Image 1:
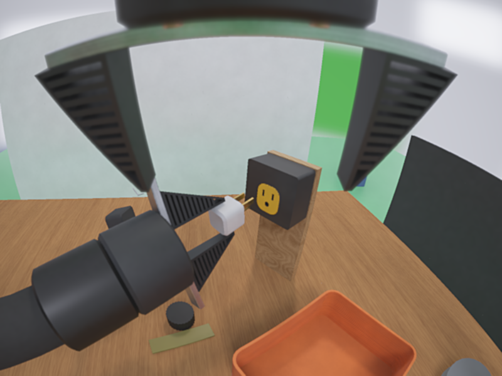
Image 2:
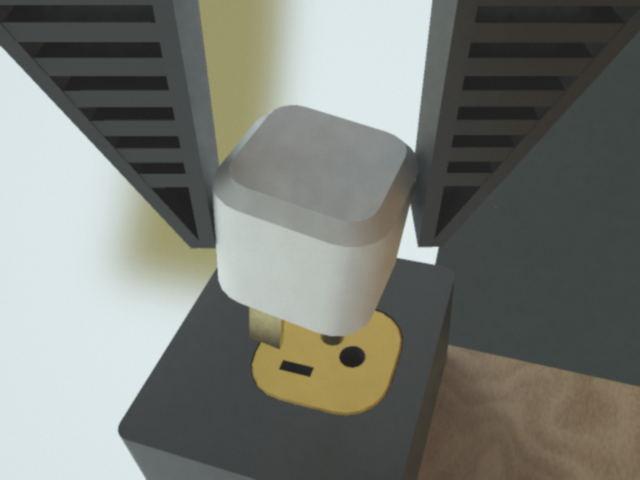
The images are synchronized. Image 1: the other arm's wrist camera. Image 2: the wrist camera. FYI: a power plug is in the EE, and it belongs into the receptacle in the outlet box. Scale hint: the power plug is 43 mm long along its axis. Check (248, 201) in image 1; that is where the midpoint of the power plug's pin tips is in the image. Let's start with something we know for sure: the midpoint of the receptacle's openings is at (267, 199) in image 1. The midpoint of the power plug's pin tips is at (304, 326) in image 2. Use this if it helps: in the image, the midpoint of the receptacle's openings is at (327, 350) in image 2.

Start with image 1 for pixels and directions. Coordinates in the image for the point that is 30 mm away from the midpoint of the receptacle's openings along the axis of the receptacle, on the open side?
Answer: (247, 208)

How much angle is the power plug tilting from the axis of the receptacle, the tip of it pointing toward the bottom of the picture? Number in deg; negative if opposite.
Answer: -7

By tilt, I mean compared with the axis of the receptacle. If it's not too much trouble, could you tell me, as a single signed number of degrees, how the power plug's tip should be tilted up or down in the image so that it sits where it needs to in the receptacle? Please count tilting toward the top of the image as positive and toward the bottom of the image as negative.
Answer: -7°

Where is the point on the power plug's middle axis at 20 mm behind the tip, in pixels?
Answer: (234, 210)

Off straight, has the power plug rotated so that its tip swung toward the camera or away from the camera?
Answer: Toward the camera

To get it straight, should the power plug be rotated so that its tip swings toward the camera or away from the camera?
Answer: Away from the camera

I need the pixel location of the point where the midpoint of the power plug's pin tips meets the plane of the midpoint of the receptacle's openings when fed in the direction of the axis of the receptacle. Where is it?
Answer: (261, 195)

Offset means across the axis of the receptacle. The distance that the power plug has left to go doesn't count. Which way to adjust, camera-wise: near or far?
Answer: Near.

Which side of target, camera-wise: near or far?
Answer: Far.

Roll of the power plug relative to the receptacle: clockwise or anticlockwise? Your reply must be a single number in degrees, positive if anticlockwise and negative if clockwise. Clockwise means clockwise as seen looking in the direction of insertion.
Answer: -3

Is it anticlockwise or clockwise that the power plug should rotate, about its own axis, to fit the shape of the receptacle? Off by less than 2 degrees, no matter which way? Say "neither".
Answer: anticlockwise

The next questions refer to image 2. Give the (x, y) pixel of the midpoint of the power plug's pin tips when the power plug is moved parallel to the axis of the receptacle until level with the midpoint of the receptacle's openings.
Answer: (313, 382)

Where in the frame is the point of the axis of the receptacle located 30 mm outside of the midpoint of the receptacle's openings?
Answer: (315, 257)

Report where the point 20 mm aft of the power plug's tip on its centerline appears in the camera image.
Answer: (310, 259)

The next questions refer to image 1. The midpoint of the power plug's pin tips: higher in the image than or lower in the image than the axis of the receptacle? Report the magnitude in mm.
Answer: higher, 6.0 mm

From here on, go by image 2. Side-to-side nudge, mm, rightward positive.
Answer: 4.1 mm

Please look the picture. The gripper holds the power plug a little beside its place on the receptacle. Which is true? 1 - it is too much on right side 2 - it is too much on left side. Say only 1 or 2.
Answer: 2
